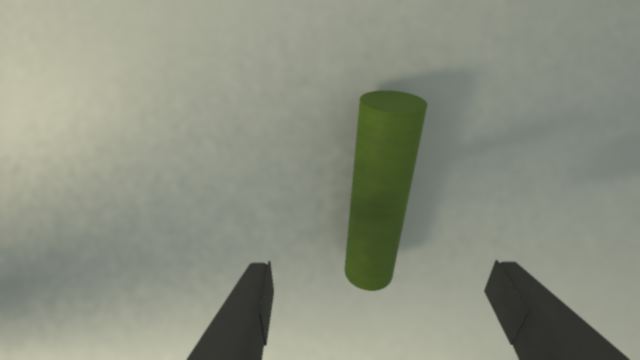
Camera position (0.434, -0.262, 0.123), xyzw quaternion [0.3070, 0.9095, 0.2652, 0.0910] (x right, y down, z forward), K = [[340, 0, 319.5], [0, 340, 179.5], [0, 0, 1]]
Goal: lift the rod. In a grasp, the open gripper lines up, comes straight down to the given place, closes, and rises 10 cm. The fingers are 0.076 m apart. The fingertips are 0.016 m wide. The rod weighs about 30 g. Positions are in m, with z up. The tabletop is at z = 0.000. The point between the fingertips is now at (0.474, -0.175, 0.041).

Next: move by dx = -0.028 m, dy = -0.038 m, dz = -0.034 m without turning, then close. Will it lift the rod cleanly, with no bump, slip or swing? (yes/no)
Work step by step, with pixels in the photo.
Open fingertips: (271, 112) and (481, 111)
Their height above the table: 0.007 m
Way in: clear.
The fingers overlap it by 0.016 m from their tips.
Width at the pads: 0.022 m
Once gripped, the pads press on it head-on.
Weight: about 30 g
Center of mass: (378, 200), 0.037 m horizontally from the middle of where it's gripped
The pads can hold that.
Answer: yes

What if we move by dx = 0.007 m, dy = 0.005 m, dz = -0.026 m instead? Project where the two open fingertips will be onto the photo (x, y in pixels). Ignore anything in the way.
(274, 243) and (451, 242)

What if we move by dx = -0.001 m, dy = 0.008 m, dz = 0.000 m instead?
(289, 287) and (500, 287)
